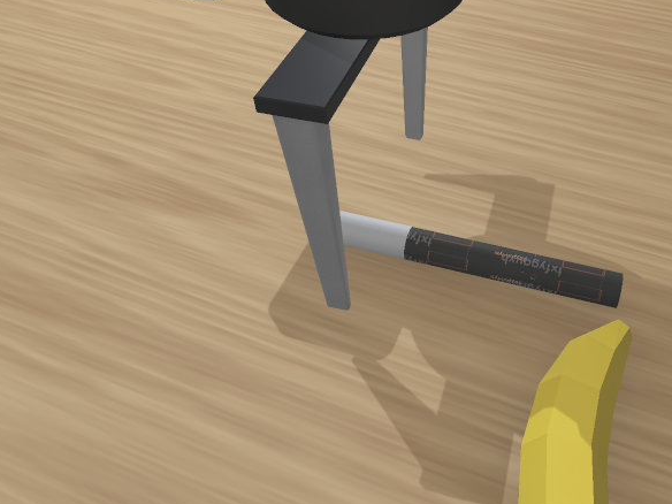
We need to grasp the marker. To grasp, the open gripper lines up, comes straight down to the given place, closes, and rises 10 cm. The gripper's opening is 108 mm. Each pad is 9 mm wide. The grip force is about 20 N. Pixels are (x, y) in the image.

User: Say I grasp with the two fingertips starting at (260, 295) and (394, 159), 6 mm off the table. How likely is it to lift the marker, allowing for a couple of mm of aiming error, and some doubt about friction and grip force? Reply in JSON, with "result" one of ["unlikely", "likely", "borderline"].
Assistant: {"result": "borderline"}
